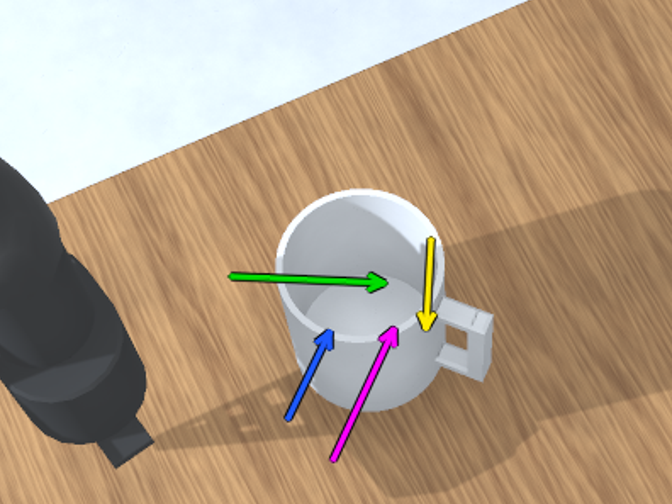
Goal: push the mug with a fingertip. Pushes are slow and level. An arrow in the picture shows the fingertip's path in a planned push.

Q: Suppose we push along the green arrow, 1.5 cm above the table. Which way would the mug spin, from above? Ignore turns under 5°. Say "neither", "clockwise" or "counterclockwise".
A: clockwise
